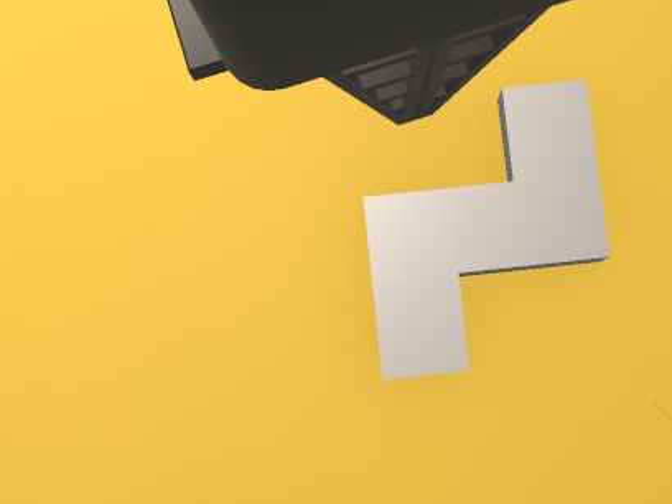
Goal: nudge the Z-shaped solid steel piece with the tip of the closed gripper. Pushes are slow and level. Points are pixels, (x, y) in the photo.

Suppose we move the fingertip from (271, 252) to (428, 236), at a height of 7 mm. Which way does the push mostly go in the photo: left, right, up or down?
right

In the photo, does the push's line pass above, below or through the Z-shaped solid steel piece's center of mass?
Through it

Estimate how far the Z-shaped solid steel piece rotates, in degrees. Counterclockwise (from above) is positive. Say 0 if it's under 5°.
0
